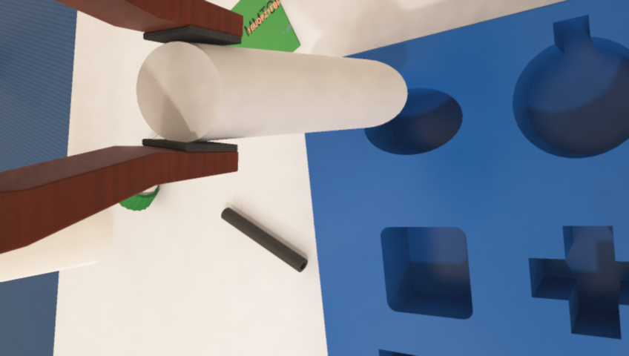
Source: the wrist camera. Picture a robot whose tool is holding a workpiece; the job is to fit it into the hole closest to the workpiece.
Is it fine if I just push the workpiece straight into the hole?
Not yet. Tilt the workpiece's tail end 3 degrees toward the top of the picture and 8 degrees to the near side, pivoting on its leading end. Roll it 10 degrees counterclockwise, as seen from its tail end. Shift the workpiece 9.2 mm toward the bottom of the picture and 10.0 mm to the near side. Then guide it straight in.
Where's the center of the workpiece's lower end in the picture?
[359, 94]
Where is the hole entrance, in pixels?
[410, 122]
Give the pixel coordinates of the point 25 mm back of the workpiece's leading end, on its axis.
[312, 93]
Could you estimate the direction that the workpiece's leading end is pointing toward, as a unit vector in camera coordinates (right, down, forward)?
[0.68, -0.13, 0.72]
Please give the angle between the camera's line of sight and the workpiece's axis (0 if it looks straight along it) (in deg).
37 degrees
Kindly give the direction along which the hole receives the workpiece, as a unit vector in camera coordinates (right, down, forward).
[0.57, -0.09, 0.82]
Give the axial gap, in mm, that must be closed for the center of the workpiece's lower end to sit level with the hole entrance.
25.4 mm
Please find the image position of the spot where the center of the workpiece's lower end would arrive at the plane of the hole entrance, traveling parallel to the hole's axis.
[389, 97]
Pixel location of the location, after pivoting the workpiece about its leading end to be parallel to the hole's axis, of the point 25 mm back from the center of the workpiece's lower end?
[321, 89]
